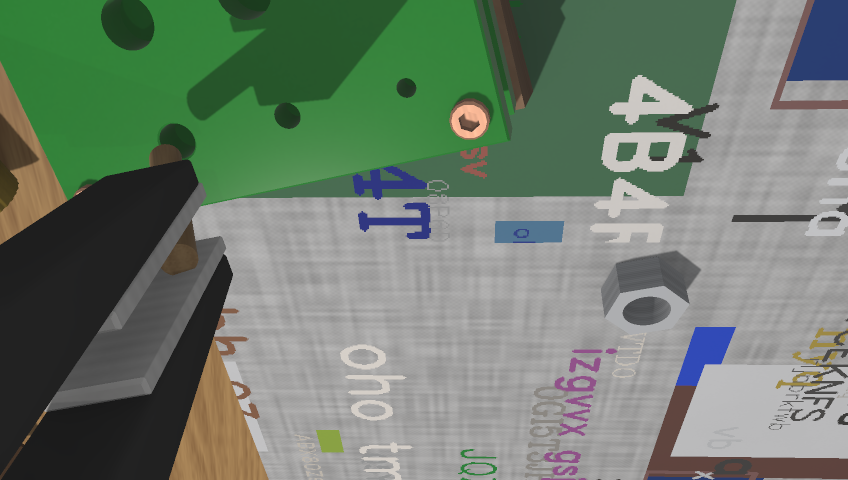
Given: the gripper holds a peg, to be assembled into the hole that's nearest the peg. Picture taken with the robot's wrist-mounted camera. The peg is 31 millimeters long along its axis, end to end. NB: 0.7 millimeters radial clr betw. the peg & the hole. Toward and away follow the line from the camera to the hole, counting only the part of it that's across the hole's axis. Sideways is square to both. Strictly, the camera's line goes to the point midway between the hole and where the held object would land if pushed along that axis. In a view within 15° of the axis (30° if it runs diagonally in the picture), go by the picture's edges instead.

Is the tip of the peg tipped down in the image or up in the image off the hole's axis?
up

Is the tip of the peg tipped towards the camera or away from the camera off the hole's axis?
away

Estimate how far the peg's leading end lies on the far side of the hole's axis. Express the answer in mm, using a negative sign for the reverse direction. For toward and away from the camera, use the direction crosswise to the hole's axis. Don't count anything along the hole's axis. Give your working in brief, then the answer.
Tip at (165, 158), hole at (176, 141)
Gap along the axis ≈ 9.2 mm
Pushed straight in, it lands at (187, 139)
Its miss has a component of 9.1 px towards the camera
Scale that way ≈ 4.89 px/mm
Offset = 9.1 / 4.89 = 1.9 mm
Final answer: -1.9

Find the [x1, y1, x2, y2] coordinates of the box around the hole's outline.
[158, 123, 194, 159]

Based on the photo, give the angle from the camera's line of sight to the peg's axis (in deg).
26 degrees

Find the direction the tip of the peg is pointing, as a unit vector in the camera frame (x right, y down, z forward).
[-0.30, -0.52, 0.80]

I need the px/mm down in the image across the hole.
5.9

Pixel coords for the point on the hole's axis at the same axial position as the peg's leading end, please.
(154, 160)

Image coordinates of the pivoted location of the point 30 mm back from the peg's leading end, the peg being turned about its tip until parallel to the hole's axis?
(72, 238)
